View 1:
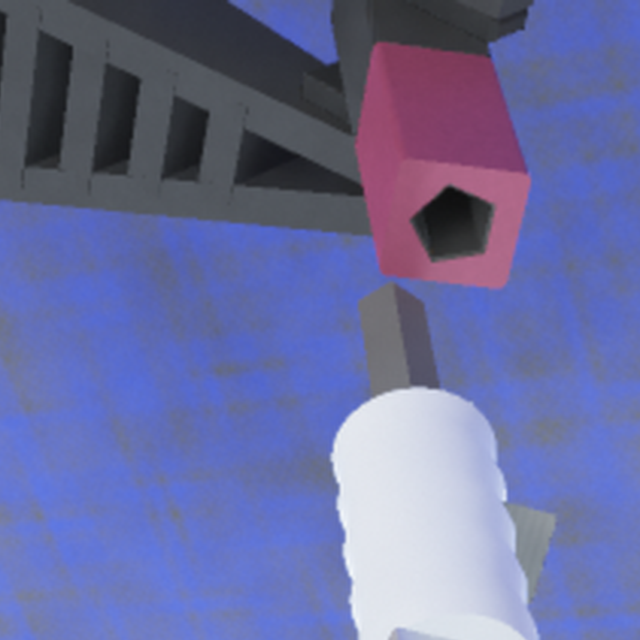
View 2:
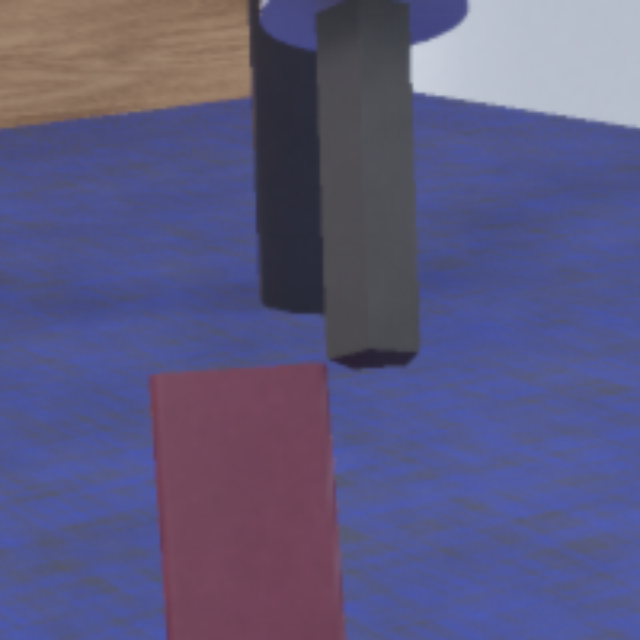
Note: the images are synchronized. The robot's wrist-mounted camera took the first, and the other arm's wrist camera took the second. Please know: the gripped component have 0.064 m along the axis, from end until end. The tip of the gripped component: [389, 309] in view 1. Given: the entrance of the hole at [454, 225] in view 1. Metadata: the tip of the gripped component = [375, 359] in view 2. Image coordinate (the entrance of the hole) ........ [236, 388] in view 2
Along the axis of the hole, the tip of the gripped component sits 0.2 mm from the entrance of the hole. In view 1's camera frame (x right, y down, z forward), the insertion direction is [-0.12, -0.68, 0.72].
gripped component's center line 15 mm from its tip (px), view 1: [414, 452]
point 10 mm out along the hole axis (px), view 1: [475, 309]
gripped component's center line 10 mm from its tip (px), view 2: [367, 133]
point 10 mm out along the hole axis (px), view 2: [220, 169]
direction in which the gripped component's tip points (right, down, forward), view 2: [0.03, 1.00, -0.01]
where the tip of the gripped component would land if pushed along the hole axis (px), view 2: [375, 364]
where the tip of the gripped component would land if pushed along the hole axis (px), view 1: [389, 307]
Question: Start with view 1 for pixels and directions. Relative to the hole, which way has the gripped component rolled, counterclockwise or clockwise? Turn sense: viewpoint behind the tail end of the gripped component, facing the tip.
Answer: clockwise
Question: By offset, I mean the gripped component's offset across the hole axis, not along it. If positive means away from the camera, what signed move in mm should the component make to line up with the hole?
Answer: -4.5 mm
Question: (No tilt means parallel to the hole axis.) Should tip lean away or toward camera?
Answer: away
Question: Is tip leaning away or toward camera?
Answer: toward
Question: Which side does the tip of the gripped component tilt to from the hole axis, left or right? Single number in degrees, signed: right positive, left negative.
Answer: 1
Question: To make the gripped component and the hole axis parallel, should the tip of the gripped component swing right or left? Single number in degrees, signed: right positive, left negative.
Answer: -1
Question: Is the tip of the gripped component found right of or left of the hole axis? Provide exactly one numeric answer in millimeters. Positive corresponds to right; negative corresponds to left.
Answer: -5.0
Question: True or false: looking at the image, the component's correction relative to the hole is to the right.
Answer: True
